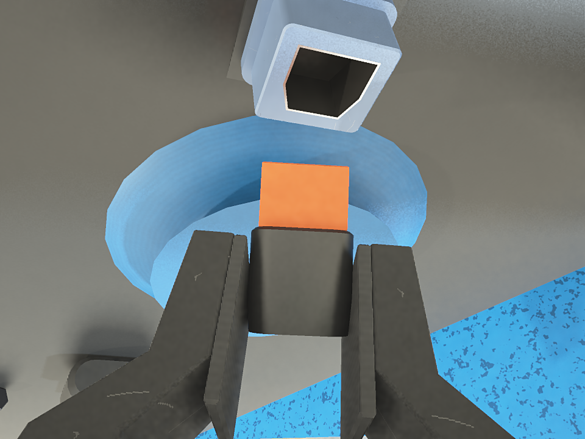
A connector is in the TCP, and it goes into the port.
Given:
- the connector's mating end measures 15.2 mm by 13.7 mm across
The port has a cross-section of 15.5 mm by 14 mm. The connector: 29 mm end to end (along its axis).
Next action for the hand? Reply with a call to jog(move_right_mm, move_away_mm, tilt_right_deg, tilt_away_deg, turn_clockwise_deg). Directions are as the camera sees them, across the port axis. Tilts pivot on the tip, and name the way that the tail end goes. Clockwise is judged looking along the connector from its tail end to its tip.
jog(7.3, -7.1, 13, -26, 17)
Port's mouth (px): [325, 86]
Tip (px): [303, 172]
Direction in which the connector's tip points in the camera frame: [0.04, -0.99, 0.14]
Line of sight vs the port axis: 41°
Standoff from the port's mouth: 14.1 mm
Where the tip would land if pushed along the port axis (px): [294, 120]
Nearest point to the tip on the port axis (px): [337, 139]
